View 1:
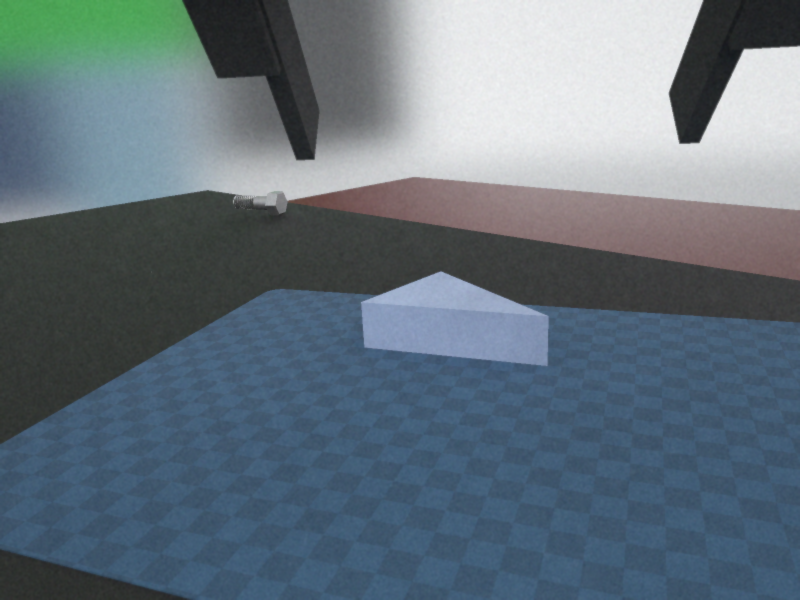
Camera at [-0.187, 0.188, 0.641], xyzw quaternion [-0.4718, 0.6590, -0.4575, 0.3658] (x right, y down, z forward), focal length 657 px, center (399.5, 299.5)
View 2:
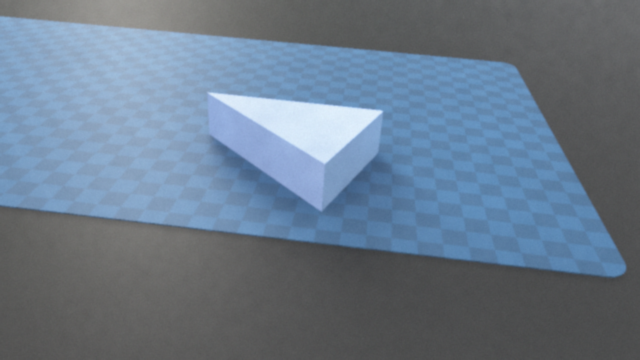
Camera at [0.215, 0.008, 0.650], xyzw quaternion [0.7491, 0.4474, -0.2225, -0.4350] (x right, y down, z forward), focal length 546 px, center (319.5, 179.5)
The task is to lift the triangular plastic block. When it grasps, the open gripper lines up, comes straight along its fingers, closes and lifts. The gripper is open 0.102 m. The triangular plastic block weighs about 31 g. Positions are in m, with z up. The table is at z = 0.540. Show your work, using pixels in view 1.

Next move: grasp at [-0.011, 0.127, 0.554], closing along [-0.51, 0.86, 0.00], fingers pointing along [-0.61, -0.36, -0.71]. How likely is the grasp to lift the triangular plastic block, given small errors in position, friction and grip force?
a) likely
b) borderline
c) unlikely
Open fingertips: [312, 444] and [526, 328]
Their height above the table: 0.014 m
Way in: a finger hits the triangular plastic block at [493, 301].
Answer: c
